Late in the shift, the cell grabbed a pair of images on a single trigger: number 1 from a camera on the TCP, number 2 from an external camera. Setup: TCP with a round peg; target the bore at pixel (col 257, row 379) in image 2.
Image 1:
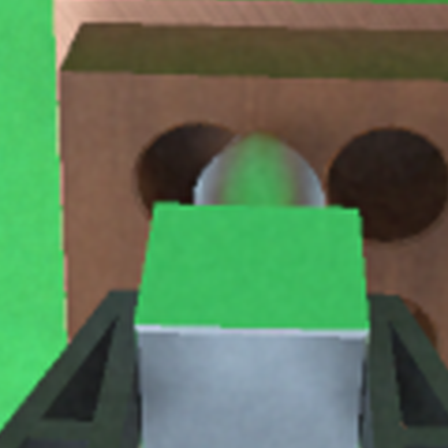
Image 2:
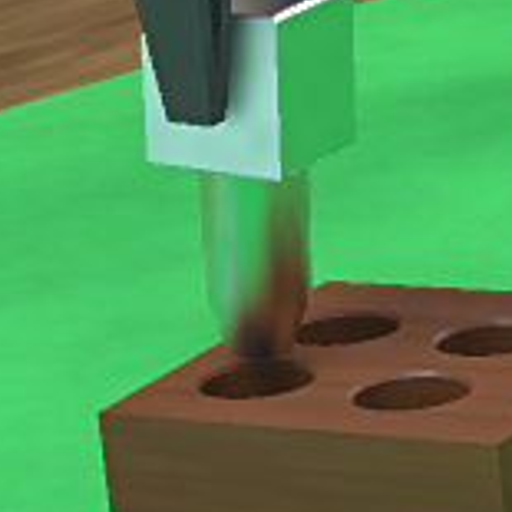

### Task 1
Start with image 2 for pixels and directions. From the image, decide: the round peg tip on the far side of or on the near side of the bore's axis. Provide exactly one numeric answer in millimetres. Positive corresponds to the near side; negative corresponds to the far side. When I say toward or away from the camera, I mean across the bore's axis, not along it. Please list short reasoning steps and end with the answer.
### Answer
Image 2: tip at [260, 347], bore at [257, 379]
Image 1: tip at [260, 164], bore at [199, 184]
Let g be the gap along the axis, d the offset away from image 2's camera, and s the offset to the right in image 2
s ≈ 1.0 mm
In image 2 it looks 4.9 mm out along the axis: 0.96 g + 0.29 d = 4.9
In image 1 it looks 8.2 mm across the axis (right is positive): 0.77 d + 0.64 s = 8.2
Solving: g = 2.1 mm, d = 9.8 mm
Answer: -9.8

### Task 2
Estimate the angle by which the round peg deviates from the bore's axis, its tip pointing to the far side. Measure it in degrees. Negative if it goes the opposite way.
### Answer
3

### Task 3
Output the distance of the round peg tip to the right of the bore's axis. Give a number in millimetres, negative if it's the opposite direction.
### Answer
1.0

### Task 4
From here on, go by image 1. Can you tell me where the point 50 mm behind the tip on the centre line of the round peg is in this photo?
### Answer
[251, 377]

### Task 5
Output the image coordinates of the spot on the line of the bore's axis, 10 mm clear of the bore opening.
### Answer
[195, 214]

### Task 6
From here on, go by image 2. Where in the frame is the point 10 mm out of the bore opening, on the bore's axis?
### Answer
[250, 318]

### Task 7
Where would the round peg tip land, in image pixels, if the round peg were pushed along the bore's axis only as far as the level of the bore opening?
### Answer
[261, 360]

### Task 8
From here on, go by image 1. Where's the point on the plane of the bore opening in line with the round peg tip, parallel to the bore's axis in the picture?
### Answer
[260, 158]
